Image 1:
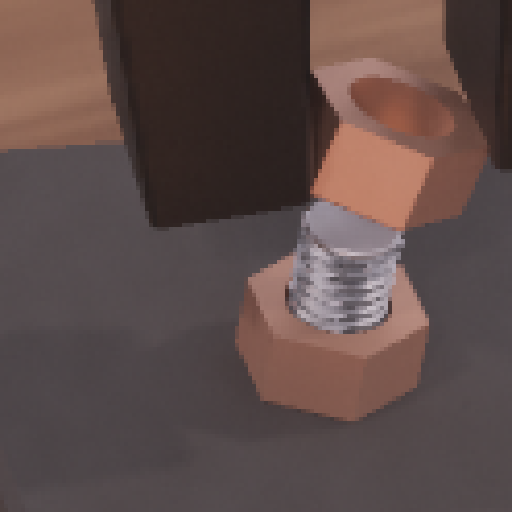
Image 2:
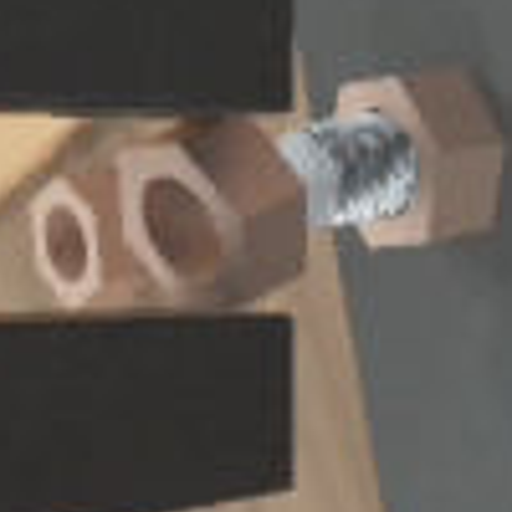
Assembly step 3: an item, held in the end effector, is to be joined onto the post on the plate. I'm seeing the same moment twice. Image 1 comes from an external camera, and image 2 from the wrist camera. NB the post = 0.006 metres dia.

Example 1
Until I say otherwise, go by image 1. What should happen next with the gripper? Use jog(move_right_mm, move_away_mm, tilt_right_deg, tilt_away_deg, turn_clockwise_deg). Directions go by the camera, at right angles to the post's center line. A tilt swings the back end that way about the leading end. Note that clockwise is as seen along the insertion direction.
jog(-0.4, 0.4, -11, -9, 0)
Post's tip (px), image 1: (353, 223)
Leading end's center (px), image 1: (369, 182)
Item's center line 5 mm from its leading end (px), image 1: (401, 108)
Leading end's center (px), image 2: (249, 193)
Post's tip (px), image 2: (303, 178)
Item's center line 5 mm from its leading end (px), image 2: (182, 229)
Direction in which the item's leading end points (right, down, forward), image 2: [0.62, -0.40, 0.68]
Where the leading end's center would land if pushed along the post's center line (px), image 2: (298, 183)
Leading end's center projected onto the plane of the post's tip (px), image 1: (359, 228)

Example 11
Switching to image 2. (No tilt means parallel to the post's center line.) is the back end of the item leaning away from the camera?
no

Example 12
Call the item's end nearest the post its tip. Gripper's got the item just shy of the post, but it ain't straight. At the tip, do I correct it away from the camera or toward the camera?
Toward
